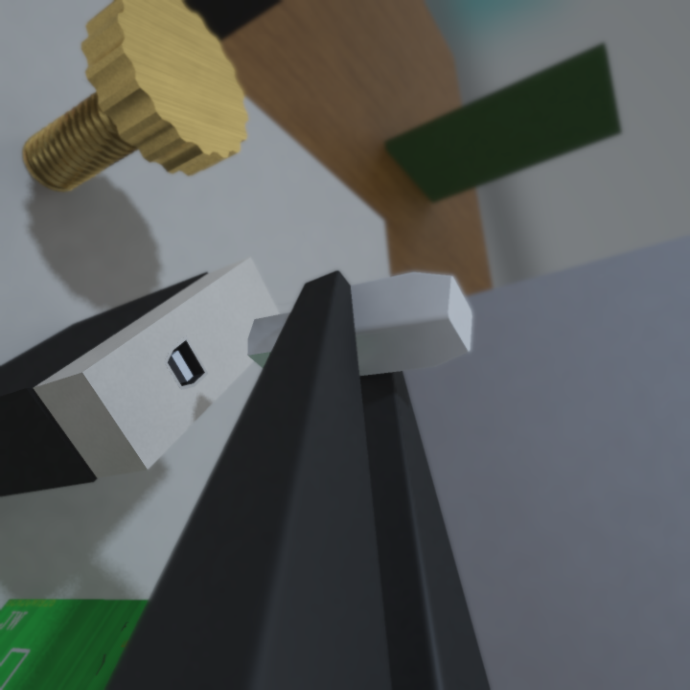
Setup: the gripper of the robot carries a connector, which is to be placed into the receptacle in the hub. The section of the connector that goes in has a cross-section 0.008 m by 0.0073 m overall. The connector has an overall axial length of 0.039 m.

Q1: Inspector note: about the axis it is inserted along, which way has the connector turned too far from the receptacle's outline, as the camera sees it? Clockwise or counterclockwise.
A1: counterclockwise
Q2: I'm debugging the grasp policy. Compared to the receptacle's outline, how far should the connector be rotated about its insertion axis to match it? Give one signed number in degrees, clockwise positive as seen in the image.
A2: 28°
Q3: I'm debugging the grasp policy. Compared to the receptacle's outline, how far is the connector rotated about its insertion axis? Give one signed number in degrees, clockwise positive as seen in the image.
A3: -28°
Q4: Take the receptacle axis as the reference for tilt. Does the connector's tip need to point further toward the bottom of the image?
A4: Yes
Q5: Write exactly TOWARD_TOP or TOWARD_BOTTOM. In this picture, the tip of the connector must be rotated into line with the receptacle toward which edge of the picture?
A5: TOWARD_BOTTOM
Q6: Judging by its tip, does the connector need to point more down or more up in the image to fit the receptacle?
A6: down
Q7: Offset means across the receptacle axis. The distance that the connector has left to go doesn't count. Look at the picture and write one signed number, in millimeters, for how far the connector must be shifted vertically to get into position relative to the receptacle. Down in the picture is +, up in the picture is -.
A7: -0.6 mm
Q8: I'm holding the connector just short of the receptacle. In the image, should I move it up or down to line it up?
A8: up
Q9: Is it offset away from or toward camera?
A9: Toward
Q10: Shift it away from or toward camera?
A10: Away
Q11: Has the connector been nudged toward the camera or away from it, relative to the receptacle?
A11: Toward it
